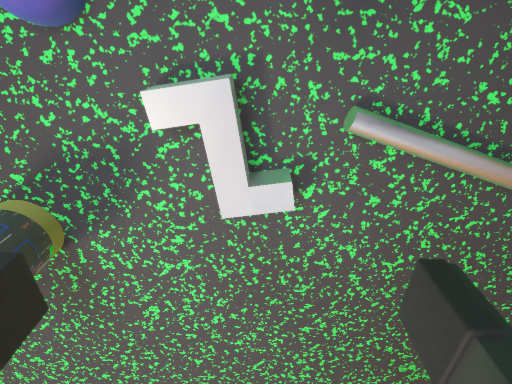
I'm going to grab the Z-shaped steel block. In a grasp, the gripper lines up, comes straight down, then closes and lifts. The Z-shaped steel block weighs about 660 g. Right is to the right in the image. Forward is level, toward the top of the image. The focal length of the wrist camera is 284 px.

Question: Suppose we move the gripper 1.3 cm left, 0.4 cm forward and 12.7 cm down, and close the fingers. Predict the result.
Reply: It's held firmly, and lifts cleanly.

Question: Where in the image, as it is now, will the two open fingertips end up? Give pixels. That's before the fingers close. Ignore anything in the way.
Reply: (144, 138) and (302, 140)

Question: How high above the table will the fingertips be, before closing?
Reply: 1.1 cm
